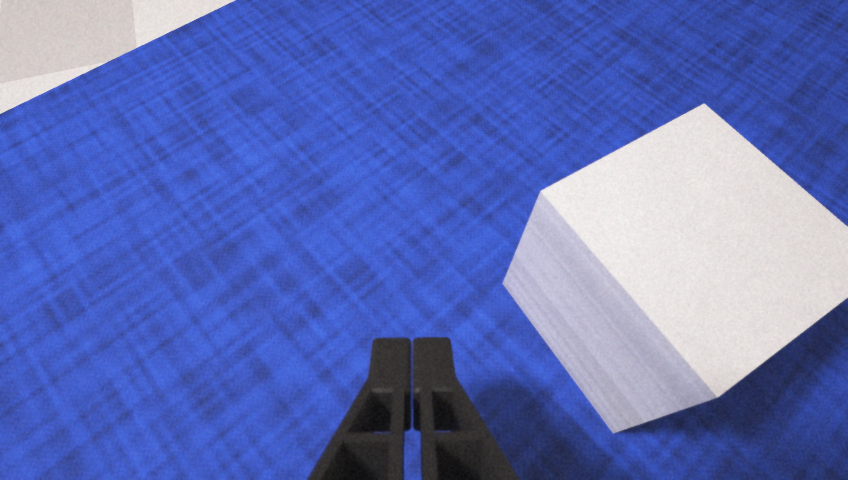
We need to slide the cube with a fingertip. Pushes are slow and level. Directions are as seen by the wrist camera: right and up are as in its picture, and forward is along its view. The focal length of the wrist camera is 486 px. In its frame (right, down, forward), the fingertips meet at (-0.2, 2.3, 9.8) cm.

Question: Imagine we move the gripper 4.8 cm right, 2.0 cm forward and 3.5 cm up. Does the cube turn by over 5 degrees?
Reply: Yes

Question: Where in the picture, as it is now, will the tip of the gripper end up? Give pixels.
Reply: (610, 191)

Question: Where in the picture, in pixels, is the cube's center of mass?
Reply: (656, 275)
